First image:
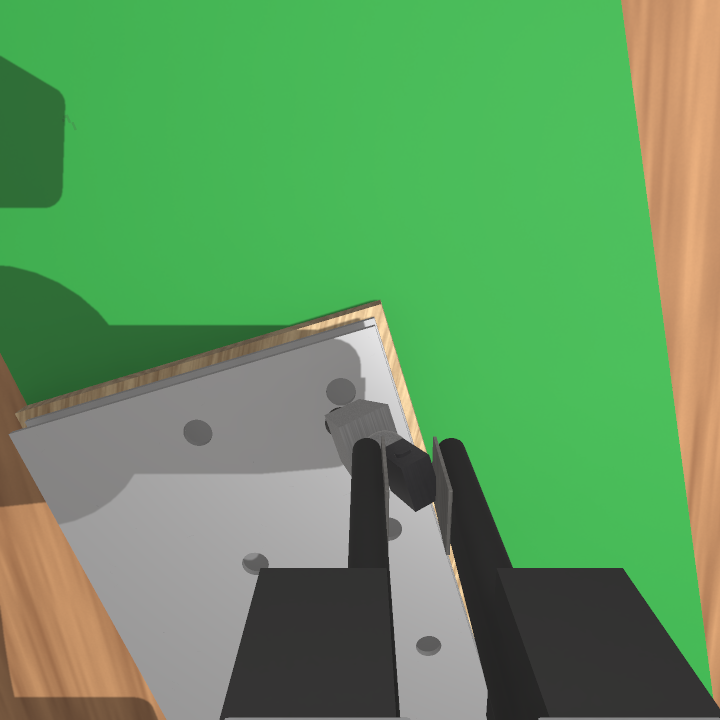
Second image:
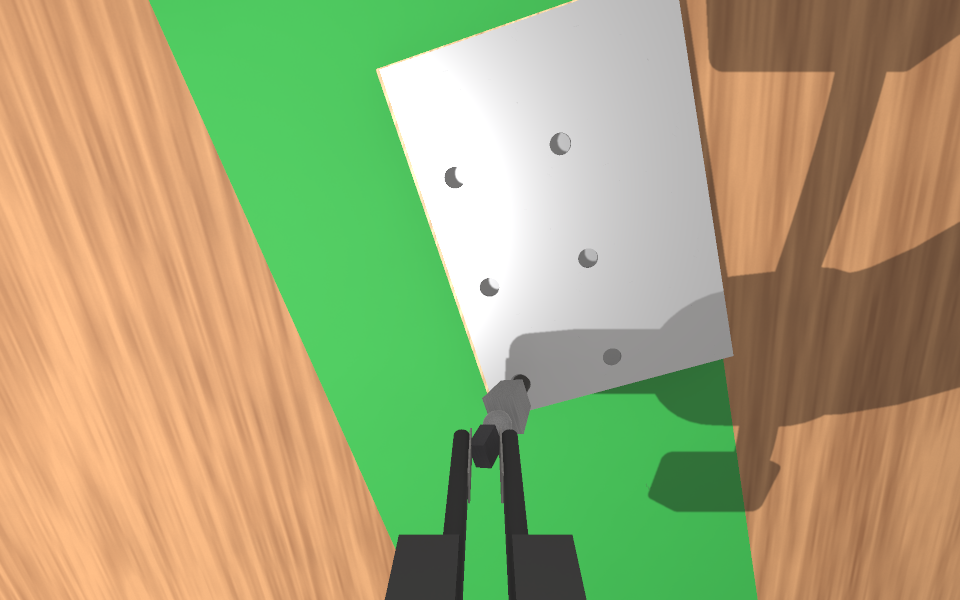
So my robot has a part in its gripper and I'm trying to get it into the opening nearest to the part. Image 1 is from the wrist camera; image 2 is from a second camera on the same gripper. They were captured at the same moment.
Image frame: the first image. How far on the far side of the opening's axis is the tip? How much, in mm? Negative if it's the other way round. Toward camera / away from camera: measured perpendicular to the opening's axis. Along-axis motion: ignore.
5.2
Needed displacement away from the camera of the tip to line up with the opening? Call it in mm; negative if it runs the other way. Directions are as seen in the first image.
-5.2
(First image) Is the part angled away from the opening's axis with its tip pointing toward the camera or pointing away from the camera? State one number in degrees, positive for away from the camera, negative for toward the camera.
11
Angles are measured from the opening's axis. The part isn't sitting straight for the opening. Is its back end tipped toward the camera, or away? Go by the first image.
Toward
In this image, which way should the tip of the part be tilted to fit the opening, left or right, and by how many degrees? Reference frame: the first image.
Right, 22 degrees
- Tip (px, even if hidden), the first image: [338, 421]
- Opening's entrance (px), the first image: [341, 391]
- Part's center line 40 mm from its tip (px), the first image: [401, 467]
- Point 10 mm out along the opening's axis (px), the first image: [339, 405]
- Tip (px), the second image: [522, 382]
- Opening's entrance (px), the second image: [519, 382]
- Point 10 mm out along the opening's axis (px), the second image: [521, 392]
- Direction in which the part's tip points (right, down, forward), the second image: [0.39, -0.41, 0.83]
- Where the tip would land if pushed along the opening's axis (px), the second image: [520, 372]
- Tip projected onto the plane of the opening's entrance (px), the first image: [339, 407]
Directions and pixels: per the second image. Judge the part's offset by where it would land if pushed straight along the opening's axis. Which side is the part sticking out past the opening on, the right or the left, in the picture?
right
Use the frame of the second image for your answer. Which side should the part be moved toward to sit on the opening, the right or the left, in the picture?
left
